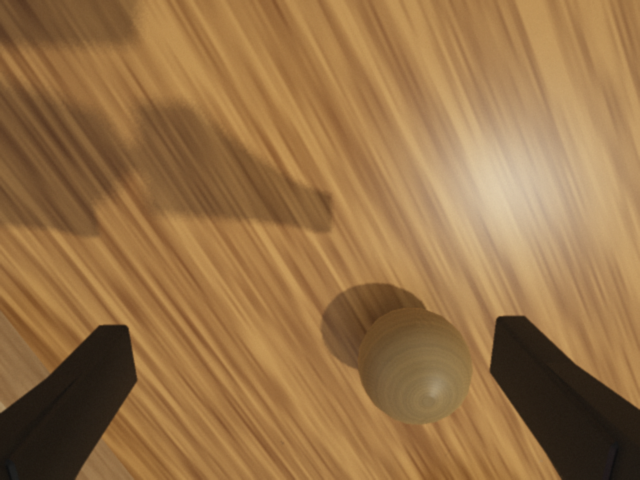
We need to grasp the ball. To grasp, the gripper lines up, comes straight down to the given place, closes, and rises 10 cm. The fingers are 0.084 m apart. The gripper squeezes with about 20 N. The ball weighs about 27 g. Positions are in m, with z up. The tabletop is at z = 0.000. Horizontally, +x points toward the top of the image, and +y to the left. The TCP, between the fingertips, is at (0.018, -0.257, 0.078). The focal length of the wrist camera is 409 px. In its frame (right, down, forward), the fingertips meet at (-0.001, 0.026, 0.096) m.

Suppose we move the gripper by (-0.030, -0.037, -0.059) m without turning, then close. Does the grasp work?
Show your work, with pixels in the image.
Open fingertips: (301, 334) and (511, 329)
Their height above the table: 0.018 m
Way in: clear.
The fingers overlap it by 0.024 m from their tips.
Width at the pads: 0.042 m
Once gripped, the pads press on it about 20° from head-on.
Weight: about 27 g
Center of mass: (413, 363), 0.013 m horizontally from the middle of where it's gripped
The pads can hold that.
Answer: Yes.

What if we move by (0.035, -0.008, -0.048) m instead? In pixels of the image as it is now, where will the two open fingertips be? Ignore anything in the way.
(205, 173) and (466, 169)

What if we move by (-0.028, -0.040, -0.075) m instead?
(307, 311) and (500, 307)

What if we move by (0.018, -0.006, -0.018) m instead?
(176, 256) and (495, 250)

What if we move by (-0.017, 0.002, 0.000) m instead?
(136, 413) and (477, 403)

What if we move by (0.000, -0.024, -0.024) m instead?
(252, 305) and (538, 299)

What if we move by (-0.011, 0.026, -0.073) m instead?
(147, 277) and (351, 273)

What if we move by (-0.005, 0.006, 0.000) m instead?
(112, 370) and (466, 361)
